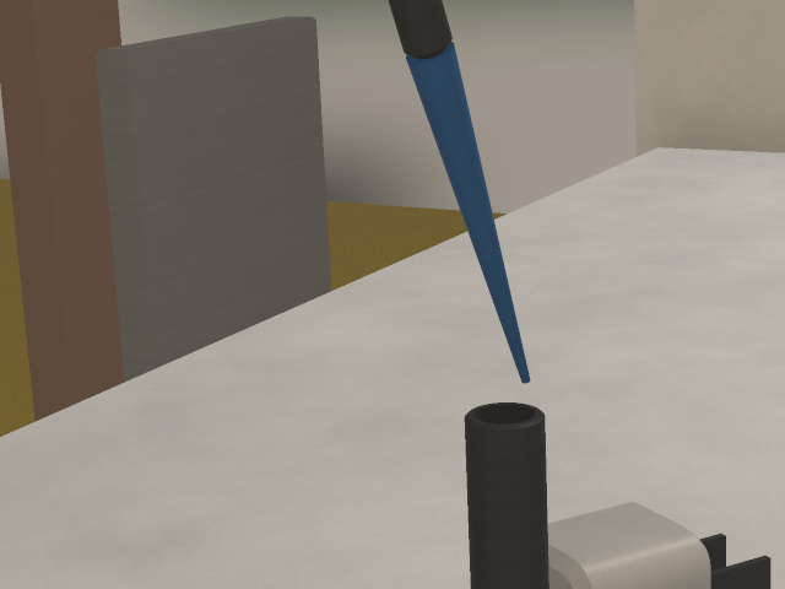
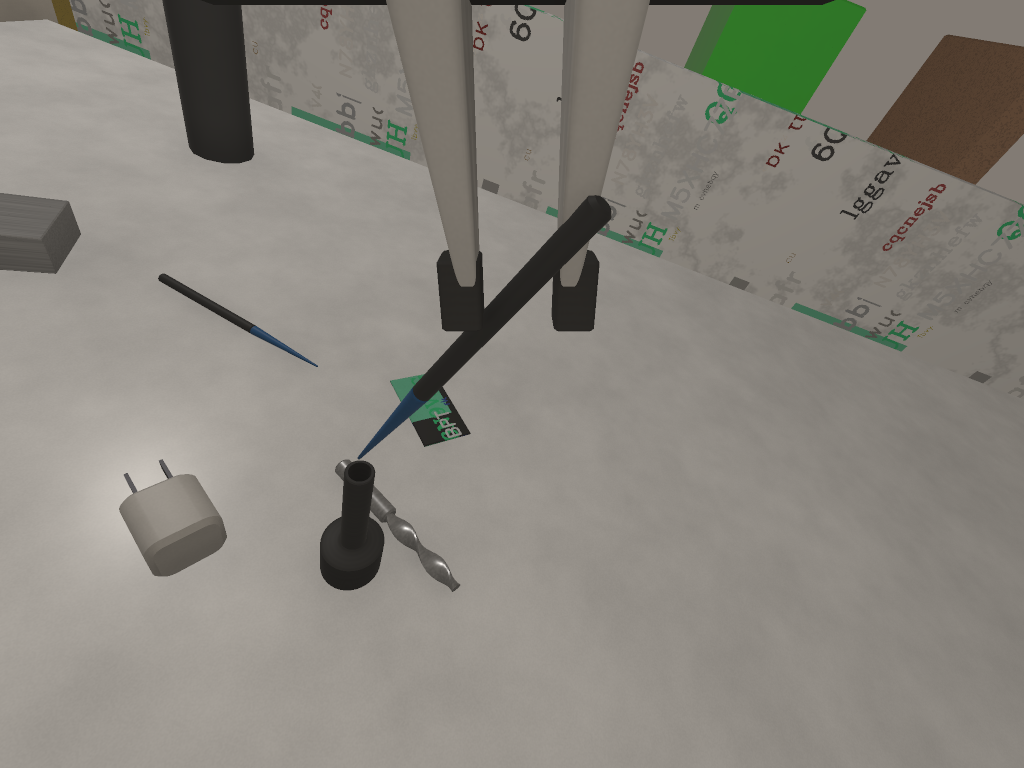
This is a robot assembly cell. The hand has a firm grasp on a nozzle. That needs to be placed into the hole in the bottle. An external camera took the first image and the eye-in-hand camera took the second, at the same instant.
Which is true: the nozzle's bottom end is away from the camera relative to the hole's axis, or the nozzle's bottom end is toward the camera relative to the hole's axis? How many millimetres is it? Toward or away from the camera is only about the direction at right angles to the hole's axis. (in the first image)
away, 1 mm
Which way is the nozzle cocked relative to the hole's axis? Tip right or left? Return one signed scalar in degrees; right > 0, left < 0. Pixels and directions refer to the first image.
+12.2
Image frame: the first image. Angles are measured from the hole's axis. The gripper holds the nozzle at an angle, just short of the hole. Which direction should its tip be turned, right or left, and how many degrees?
Left, 12.2 degrees
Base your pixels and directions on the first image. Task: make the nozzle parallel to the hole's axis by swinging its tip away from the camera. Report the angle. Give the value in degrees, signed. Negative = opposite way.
-17.8
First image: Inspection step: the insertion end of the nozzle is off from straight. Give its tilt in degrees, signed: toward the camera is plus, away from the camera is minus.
-17.8°
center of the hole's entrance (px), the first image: [504, 413]
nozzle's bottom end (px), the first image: [526, 380]
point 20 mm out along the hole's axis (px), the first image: [500, 265]
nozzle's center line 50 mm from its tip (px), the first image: [426, 37]
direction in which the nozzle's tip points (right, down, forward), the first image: [0.27, 0.82, 0.50]
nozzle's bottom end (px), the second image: [359, 458]
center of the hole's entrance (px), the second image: [359, 471]
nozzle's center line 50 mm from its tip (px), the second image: [423, 390]
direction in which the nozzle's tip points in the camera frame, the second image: [-0.59, 0.48, 0.65]
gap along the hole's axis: 4 mm
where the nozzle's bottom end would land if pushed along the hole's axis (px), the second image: [358, 465]
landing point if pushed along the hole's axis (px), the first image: [526, 412]
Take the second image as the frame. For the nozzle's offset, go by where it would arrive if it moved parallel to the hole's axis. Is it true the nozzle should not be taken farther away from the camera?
Yes
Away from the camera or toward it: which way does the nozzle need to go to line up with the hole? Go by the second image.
toward
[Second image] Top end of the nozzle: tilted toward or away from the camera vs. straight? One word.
toward
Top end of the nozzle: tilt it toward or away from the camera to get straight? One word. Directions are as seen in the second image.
away
